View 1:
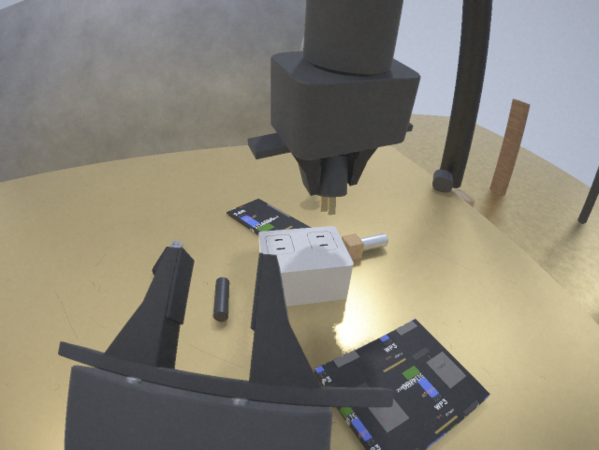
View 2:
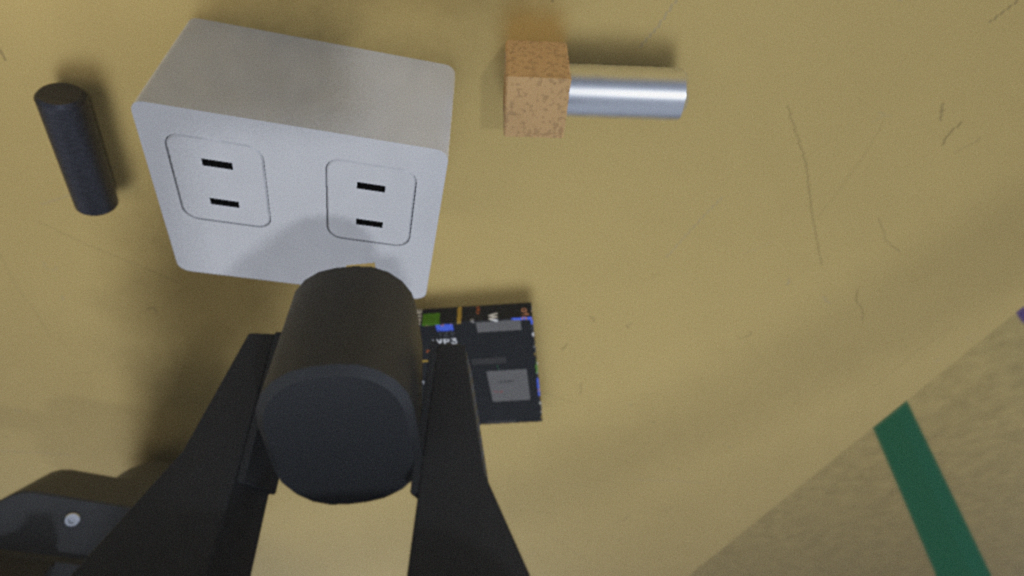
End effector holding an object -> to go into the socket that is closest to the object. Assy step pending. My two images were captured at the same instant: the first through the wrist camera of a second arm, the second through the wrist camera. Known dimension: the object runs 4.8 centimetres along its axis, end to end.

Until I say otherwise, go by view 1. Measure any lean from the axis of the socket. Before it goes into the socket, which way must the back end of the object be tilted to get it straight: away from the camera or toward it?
The back end must be tilted 18° toward the camera.
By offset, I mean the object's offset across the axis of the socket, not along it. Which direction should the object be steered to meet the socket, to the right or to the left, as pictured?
It should be steered to the left.
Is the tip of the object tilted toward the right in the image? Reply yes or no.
yes
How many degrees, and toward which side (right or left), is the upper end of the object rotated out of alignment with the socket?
3° to the left
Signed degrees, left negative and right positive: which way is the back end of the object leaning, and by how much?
-3°
